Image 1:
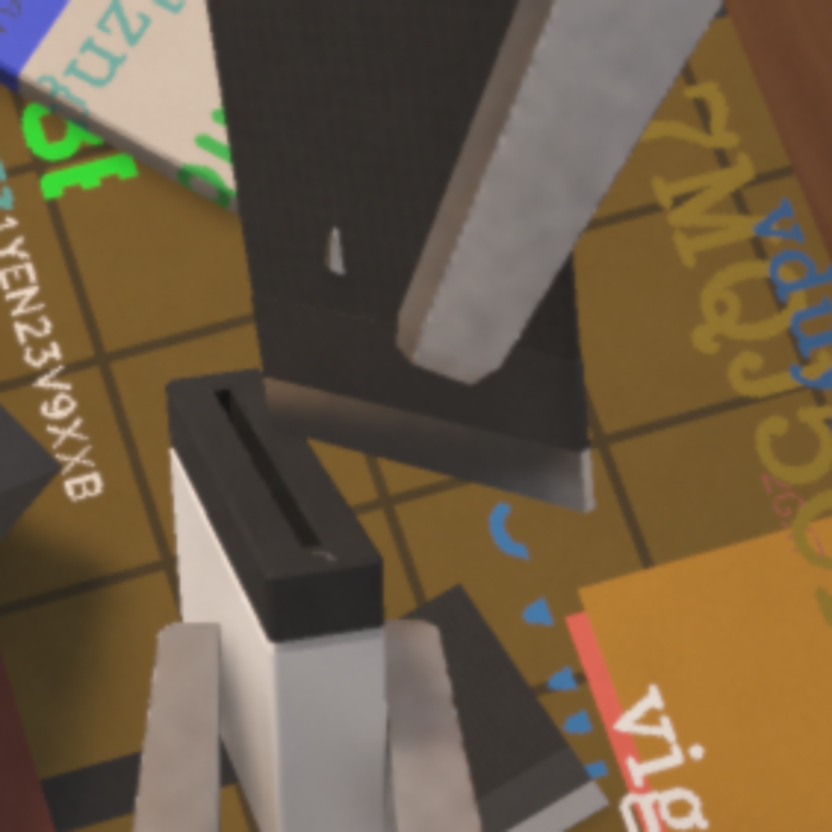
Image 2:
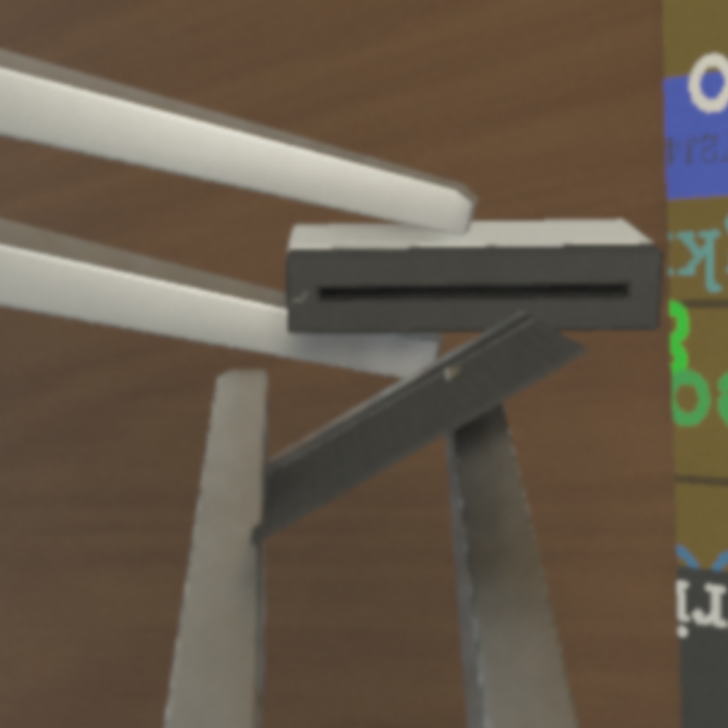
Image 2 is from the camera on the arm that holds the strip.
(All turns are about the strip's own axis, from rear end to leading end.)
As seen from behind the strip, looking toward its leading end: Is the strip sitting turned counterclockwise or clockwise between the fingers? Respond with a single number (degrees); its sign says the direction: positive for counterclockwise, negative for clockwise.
30

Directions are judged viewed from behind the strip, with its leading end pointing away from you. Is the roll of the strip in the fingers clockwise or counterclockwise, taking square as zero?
Counterclockwise

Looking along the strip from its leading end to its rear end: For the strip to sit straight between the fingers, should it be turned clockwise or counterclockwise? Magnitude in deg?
Counterclockwise, 30 degrees

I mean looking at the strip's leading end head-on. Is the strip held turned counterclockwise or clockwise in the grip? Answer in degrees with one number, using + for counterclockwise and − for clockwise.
-30

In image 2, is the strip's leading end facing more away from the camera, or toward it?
Away
